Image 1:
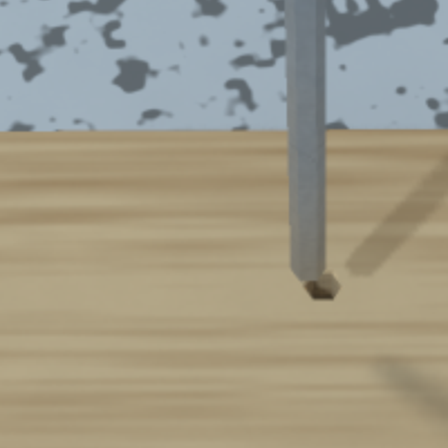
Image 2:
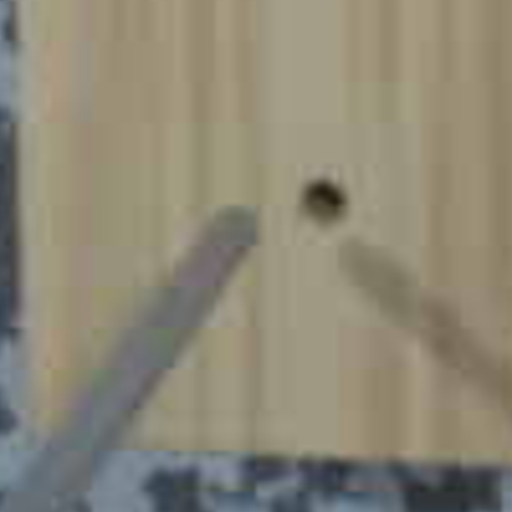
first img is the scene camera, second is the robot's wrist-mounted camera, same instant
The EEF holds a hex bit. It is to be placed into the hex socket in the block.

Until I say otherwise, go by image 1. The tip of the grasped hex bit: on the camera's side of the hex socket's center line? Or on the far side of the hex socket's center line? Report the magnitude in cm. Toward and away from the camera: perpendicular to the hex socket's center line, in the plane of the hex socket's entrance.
0.36 cm to the camera's side
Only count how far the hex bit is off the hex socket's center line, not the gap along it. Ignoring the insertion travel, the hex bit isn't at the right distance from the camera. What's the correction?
Move it farther from the camera.
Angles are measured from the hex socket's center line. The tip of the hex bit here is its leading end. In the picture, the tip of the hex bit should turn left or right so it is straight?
left
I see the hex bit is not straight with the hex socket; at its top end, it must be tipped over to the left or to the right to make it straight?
It must be tipped to the right.
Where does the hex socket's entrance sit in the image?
(323, 285)
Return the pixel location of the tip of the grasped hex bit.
(308, 269)
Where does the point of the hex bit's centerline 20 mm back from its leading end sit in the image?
(306, 132)
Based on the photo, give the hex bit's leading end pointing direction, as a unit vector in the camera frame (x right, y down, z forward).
[0.03, 0.54, 0.84]
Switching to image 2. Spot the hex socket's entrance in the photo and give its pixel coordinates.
(322, 205)
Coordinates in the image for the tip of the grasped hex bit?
(237, 226)
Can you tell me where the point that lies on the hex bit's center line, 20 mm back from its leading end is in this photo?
(140, 362)
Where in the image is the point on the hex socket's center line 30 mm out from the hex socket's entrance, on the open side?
(193, 424)
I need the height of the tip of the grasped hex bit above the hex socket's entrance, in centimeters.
0.78
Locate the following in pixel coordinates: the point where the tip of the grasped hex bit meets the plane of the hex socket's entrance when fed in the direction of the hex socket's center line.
(268, 179)
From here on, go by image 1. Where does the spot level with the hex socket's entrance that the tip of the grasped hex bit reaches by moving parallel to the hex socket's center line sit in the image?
(306, 317)
